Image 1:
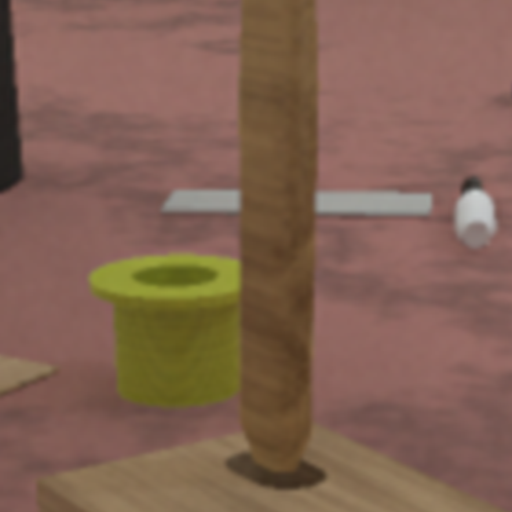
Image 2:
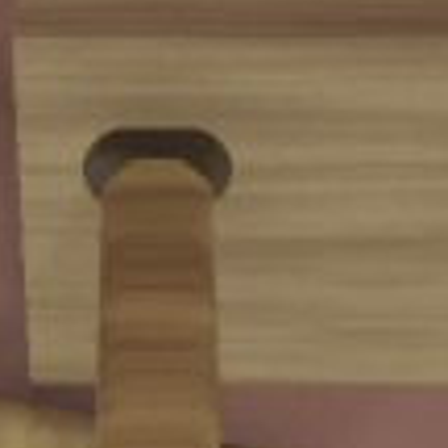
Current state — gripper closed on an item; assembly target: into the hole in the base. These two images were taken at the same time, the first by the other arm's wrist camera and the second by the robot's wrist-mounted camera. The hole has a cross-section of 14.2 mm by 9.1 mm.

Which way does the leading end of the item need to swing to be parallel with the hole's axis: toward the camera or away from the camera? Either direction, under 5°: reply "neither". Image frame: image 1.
neither
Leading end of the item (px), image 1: (275, 464)
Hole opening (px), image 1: (275, 469)
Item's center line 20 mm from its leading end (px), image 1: (276, 283)
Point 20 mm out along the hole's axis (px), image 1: (276, 289)
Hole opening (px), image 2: (157, 170)
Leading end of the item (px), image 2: (157, 174)
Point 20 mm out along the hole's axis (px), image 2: (157, 295)
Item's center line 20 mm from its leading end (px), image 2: (157, 299)
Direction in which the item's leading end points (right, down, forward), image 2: [0.00, -0.73, 0.68]
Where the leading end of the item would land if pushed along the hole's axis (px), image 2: (157, 170)
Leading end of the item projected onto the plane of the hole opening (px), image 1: (275, 469)
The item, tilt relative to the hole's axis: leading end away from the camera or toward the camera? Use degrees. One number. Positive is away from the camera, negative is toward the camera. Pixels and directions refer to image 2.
0
